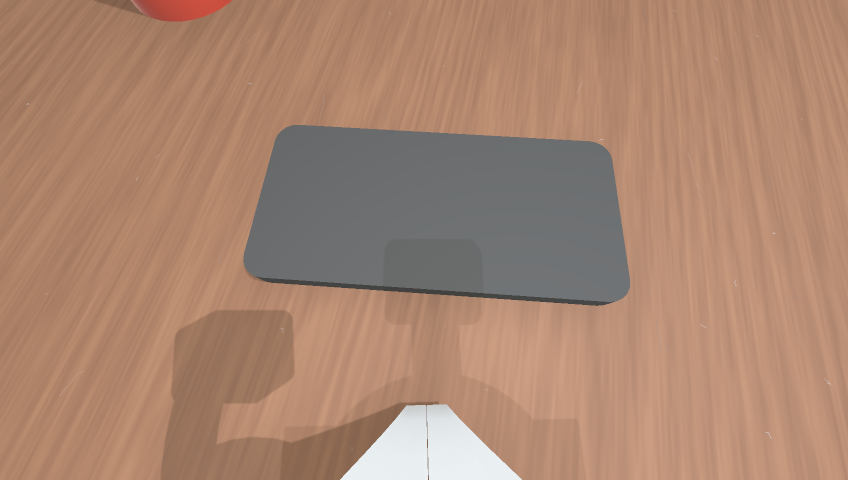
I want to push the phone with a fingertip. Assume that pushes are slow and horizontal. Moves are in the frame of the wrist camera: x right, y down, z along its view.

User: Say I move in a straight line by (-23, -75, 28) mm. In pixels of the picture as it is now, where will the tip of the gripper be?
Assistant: (374, 204)

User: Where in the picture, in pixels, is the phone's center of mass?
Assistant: (437, 208)

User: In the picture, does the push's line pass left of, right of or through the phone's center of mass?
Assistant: Left of it

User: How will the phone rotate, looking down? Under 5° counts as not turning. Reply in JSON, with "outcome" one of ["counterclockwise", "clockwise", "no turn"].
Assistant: {"outcome": "clockwise"}
